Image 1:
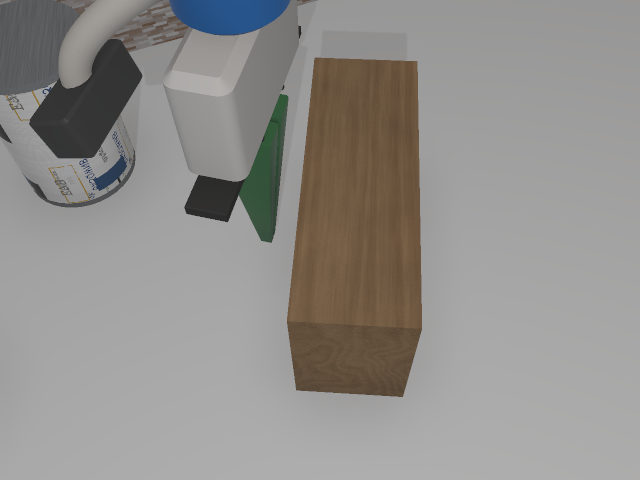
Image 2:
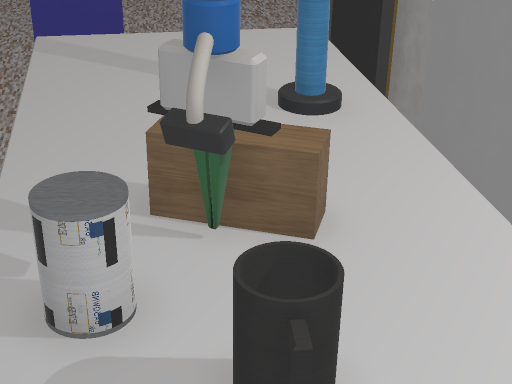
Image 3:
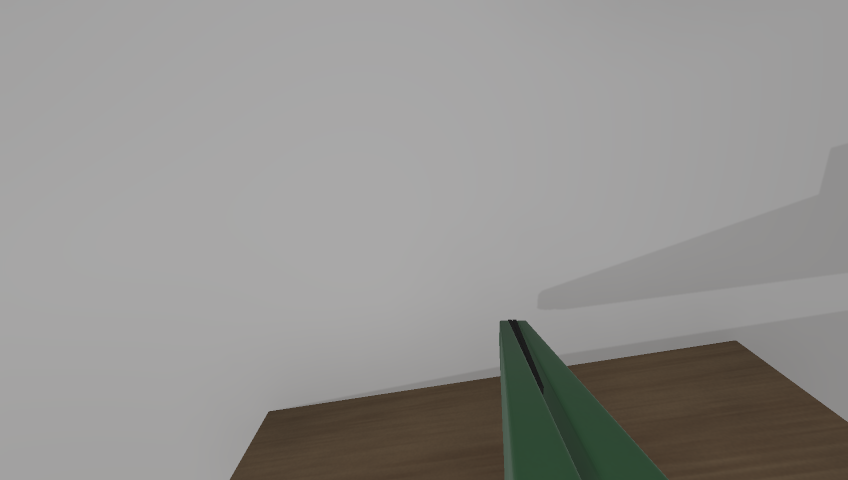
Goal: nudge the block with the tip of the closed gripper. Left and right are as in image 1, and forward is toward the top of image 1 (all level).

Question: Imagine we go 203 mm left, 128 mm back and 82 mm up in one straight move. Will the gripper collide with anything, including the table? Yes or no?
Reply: Yes
